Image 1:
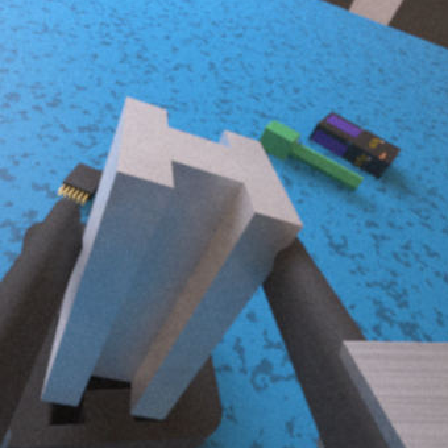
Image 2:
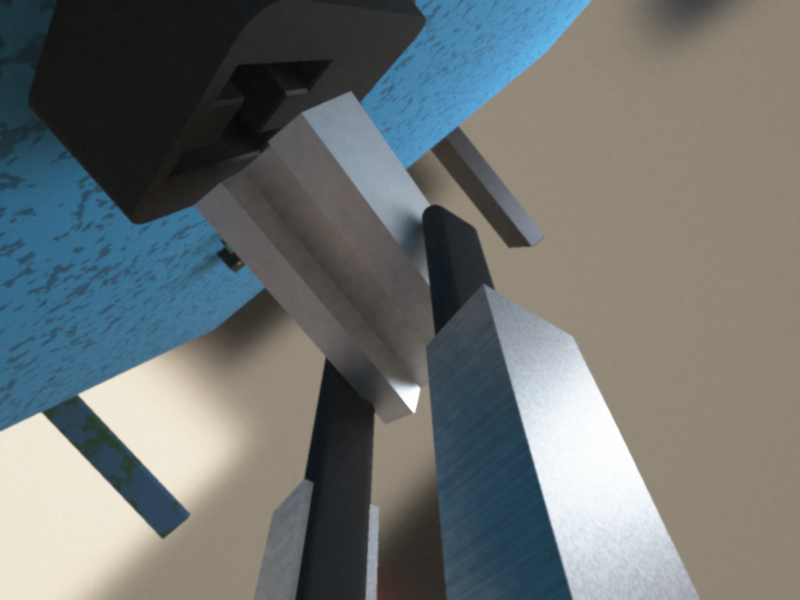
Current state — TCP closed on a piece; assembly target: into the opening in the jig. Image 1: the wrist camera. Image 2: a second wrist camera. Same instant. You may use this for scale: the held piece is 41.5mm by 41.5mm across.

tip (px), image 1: [109, 355]
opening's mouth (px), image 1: [109, 365]
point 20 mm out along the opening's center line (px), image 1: [116, 341]
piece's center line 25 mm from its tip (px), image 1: [129, 313]
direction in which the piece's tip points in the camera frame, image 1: [-0.34, 0.76, 0.56]
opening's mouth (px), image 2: [252, 119]
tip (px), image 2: [277, 144]
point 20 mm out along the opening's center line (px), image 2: [297, 173]
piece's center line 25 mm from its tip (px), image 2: [331, 214]
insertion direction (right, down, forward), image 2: [-0.64, -0.76, -0.09]
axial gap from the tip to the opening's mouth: 11 mm
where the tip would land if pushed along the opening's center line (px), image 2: [253, 115]
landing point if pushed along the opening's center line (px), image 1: [105, 366]
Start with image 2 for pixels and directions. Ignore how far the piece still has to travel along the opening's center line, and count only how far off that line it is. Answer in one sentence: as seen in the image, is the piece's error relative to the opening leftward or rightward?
Its error is rightward.
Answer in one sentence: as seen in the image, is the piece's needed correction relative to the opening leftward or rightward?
Its needed correction is leftward.
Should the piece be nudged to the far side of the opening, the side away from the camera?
Yes
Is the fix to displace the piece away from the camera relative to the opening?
Yes
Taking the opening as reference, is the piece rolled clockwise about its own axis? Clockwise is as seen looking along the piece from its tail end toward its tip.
yes
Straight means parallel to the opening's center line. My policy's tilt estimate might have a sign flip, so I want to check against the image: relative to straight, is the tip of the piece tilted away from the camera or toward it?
The tip is tilted toward the camera.
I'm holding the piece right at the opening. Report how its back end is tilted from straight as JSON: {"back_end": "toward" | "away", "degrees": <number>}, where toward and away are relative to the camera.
{"back_end": "away", "degrees": 12}
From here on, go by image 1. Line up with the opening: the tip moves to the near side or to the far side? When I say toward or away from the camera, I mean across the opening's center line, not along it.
far side
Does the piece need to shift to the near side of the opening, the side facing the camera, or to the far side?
far
